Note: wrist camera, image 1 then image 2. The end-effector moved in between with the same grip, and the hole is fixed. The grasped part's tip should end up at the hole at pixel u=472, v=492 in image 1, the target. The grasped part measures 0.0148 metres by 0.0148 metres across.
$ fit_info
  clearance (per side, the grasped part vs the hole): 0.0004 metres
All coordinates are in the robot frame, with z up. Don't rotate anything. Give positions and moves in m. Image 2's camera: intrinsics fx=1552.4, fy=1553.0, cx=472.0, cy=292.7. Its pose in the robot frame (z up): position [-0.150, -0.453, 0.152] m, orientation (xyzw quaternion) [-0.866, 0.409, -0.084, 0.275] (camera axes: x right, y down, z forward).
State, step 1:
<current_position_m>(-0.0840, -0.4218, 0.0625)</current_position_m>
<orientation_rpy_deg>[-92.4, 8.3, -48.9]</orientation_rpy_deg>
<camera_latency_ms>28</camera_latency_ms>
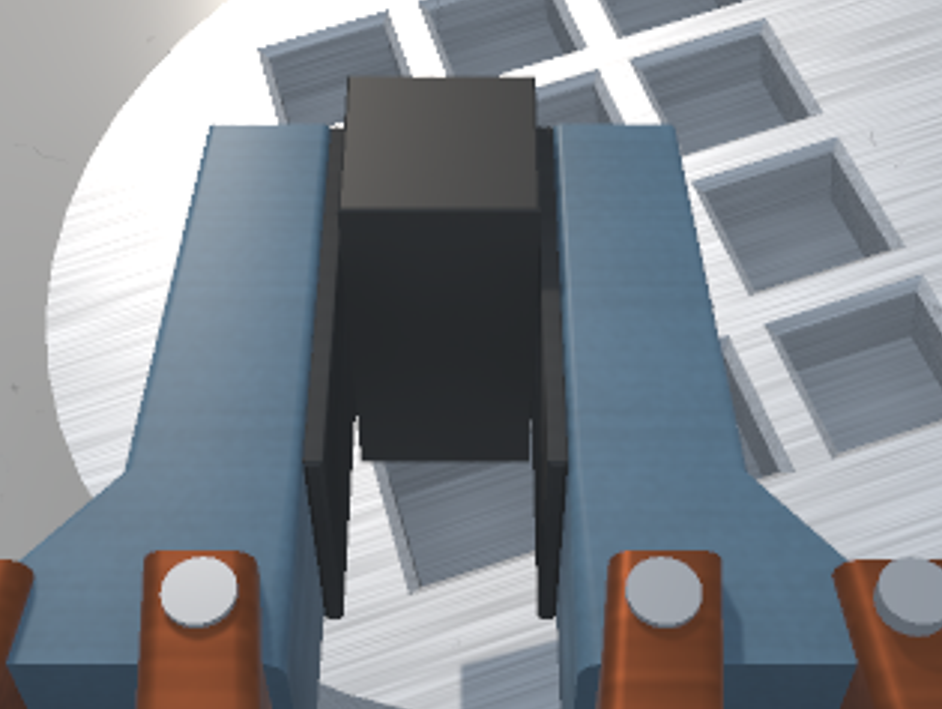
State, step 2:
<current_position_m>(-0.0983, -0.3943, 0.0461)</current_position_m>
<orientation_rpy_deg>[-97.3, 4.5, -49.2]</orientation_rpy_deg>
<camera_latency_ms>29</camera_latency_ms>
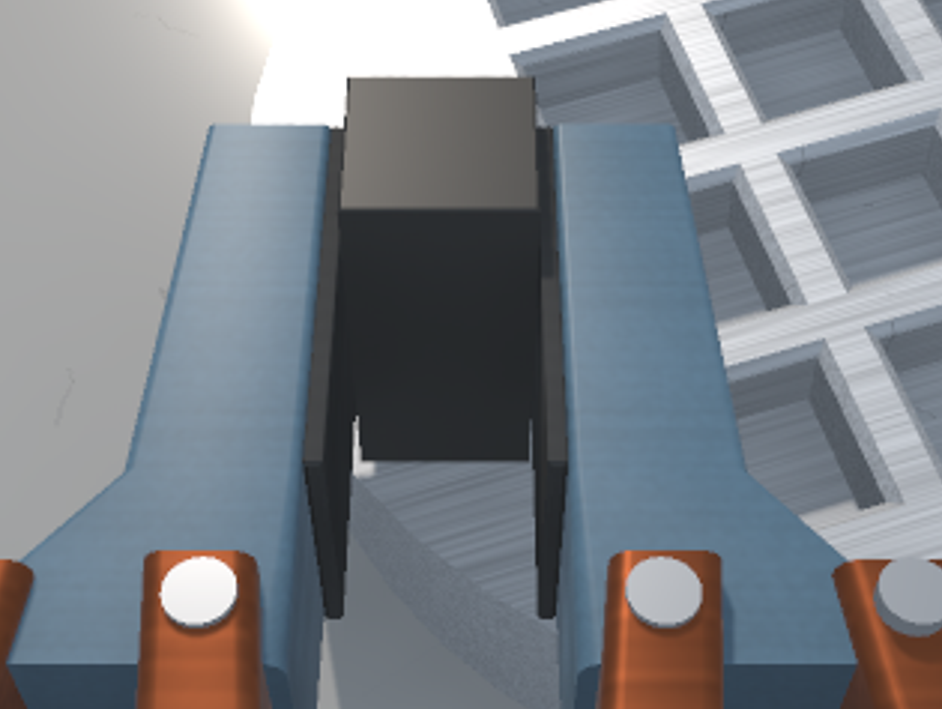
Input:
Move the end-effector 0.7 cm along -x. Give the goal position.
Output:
(-0.1053, -0.3943, 0.0461)

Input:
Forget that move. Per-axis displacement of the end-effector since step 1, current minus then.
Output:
(-0.0143, 0.0275, -0.0164)
